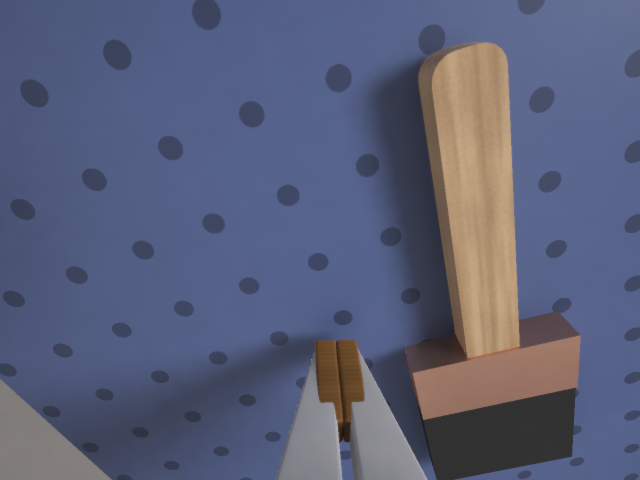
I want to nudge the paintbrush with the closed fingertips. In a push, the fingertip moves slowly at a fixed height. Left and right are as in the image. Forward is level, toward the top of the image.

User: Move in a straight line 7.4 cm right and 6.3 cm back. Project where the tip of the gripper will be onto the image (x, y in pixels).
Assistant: [500, 454]

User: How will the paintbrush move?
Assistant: It slides, and turns counterclockwise by about 20° (seen from above).

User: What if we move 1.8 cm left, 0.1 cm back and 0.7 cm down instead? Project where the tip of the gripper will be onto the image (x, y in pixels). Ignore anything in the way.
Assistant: [286, 339]
